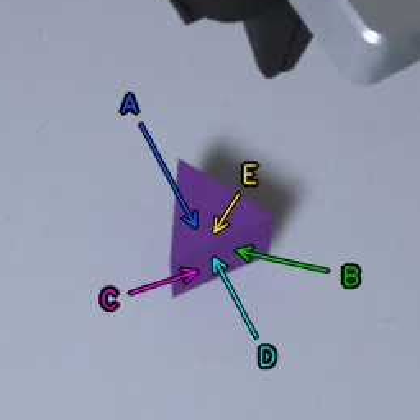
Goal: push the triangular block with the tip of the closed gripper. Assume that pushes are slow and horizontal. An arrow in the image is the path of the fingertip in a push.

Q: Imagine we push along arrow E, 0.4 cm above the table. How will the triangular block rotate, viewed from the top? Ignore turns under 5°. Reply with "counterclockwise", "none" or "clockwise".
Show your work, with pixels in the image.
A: The push goes from (238, 194) to (214, 231).
In the image, it goes mostly down.
The center of mass is at (207, 231). Projected to the push's height, it's at (207, 246).
The push's line passes through the center of mass.
Pushing down, through the center of mass, slides it with almost no turn.
Answer: none
